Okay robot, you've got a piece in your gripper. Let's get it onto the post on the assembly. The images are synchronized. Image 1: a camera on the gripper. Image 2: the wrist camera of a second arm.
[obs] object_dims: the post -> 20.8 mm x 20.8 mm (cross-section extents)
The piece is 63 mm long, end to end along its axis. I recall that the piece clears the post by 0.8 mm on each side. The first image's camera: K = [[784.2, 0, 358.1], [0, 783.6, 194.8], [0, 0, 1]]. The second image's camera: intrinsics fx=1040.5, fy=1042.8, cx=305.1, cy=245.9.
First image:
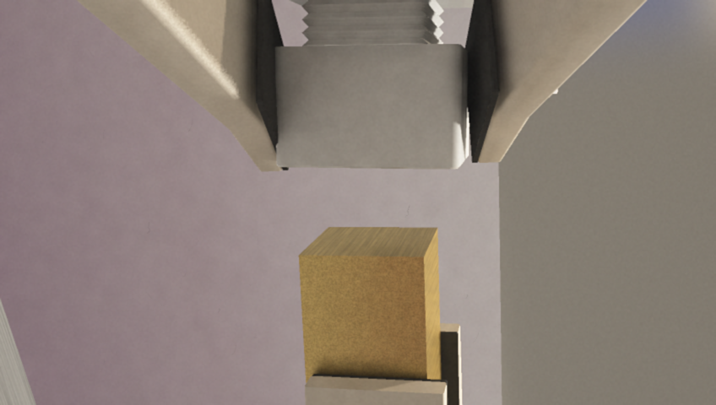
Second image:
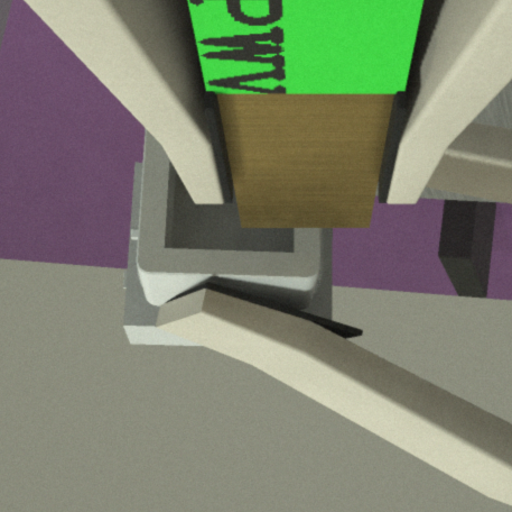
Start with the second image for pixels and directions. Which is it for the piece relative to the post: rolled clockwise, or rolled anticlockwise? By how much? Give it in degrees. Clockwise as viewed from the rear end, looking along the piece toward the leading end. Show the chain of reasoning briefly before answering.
Across its leading end, its midline runs from (141,186) to (321,193)
Matched to the post, that would run from (141,187) to (321,192)
So it's rolled about 1° anticlockwise
=> 1 degree anticlockwise

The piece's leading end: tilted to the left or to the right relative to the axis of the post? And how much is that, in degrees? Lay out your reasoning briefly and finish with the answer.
Leading end at (231,190)
50 mm back along its center line: (231,273)
If it were straight, that would be at (246,268)
The difference has a component of 15.9 px to the left
At about 4.5 px/mm, that's 15.9 / 4.5 = 3.5 mm
Its rear end leans asin(3.5 / 50) = 4° that way, so its leading end points to the right
=> 4 degrees right

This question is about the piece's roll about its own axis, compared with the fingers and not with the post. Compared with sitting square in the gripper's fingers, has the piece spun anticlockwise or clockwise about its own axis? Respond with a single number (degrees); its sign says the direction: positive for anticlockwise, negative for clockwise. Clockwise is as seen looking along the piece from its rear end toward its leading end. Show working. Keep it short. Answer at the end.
Across its leading end, its midline runs from (141,186) to (321,193)
Square in the fingers, that would run from (143,172) to (319,207)
So it's rolled about 10° clockwise
=> -10

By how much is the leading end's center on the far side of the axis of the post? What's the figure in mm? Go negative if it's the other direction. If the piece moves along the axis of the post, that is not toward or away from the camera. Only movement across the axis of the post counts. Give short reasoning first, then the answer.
The second image: leading end at (231,190), post at (305,168)
The first image: leading end at (379,161), post at (372,240)
Let g be the gap along the axis, d the offset away from the second image's camera, and s the offset to the right in the second image
s ≈ -12.9 mm
In the second image it looks 3.9 mm out along the axis: 0.37 g - 0.92 d - 0.09 s = 3.9
In the first image it looks 14.9 mm out along the axis: 0.97 g + 0.07 d - 0.23 s = 14.9
Solving: g = 12.2 mm, d = 1.9 mm
=> 1.9

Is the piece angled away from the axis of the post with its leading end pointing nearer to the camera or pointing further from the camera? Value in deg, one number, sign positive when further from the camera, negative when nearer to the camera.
1
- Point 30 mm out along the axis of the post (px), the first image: (365,67)
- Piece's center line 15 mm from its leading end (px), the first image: (379,80)
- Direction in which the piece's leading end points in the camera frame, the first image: [0.00, 0.99, 0.12]
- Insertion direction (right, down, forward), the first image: [0.04, 0.98, 0.18]
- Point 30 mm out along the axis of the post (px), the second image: (305,225)
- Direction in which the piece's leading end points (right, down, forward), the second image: [0.07, -0.32, -0.94]
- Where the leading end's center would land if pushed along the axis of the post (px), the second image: (226,164)
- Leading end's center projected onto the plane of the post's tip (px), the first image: (381,223)

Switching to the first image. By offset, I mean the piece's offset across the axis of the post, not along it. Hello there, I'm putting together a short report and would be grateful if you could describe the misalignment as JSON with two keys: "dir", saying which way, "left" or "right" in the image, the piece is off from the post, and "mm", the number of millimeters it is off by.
{"dir": "right", "mm": 1.9}

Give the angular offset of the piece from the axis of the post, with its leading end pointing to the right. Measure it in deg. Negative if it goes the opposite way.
-2

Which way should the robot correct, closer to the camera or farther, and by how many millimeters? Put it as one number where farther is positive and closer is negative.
-13.0 mm

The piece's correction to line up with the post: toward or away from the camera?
Toward
